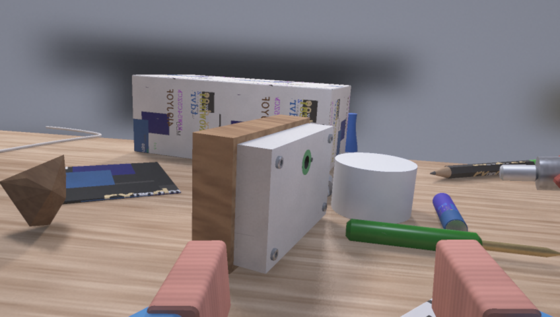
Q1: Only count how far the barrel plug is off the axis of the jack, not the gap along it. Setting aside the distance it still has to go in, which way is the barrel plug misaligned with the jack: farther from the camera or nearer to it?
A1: Nearer

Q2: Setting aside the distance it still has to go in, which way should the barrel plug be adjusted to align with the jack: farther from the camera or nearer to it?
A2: Farther

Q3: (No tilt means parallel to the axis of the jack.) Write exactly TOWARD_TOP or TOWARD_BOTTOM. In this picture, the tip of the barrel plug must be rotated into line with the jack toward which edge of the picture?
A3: TOWARD_TOP

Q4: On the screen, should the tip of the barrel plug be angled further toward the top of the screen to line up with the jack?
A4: Yes

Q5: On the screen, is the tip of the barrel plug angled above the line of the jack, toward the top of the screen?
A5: No

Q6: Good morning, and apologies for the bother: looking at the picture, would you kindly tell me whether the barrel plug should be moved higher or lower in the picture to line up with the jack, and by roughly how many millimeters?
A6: Lower, by 6.7 mm

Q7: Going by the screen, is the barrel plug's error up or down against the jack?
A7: The error is up on the screen.
